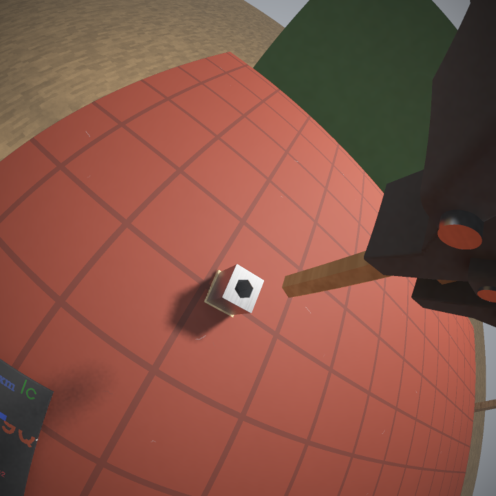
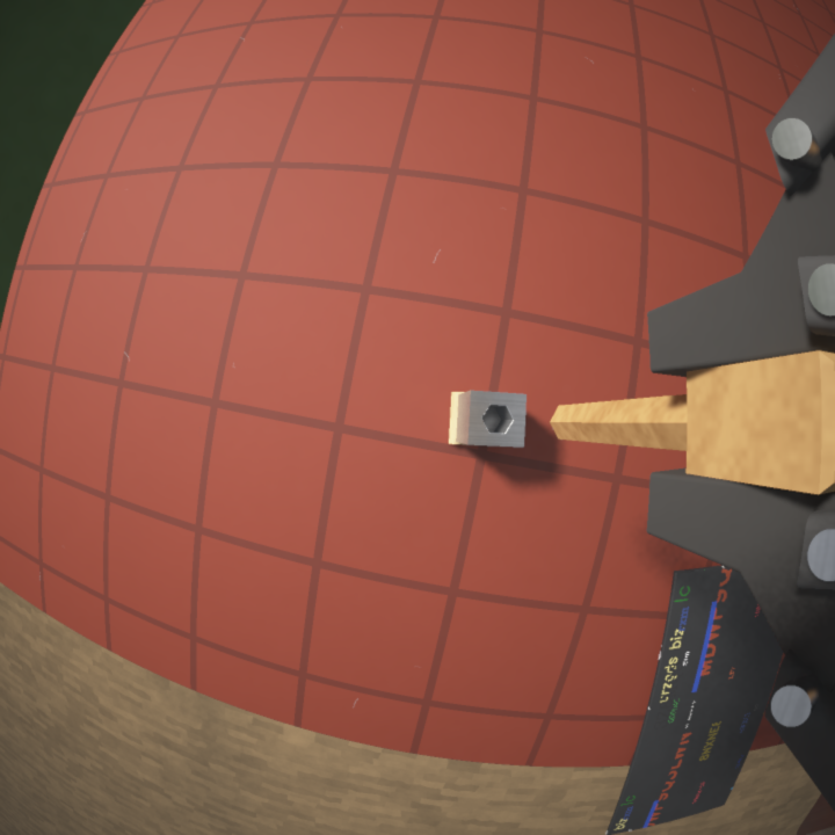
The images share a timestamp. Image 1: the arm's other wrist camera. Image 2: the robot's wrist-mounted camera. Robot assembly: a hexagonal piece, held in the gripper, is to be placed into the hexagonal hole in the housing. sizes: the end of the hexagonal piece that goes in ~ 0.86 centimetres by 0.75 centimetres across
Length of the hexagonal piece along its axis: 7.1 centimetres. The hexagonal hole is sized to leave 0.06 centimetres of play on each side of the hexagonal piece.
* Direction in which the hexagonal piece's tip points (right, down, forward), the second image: [-0.09, 0.01, 1.00]
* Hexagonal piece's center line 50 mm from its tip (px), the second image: (722, 422)
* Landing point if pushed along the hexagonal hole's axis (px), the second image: (514, 422)
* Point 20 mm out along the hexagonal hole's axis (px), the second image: (517, 418)
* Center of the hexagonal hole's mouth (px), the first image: (244, 288)
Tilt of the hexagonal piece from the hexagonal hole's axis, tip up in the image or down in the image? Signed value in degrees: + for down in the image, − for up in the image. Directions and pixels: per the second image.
0
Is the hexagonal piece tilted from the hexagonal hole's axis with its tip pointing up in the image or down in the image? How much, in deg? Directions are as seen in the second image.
0 degrees
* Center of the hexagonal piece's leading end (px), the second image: (567, 422)
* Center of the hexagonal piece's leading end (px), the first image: (291, 286)
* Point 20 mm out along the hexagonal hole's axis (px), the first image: (267, 282)
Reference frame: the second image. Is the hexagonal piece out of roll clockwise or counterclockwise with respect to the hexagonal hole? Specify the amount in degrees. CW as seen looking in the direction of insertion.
Counterclockwise, 3 degrees
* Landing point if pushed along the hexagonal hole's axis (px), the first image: (238, 298)
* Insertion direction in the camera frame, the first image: [-0.48, 0.26, 0.84]
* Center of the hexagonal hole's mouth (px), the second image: (497, 419)
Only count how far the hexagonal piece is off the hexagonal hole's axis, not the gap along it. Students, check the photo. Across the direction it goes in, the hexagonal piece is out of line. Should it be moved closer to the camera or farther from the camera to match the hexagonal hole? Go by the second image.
Closer
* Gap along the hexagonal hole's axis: 39.8 mm
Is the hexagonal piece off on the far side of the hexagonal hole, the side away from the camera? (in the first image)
No
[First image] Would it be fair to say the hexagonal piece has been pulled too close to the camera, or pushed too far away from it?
pulled
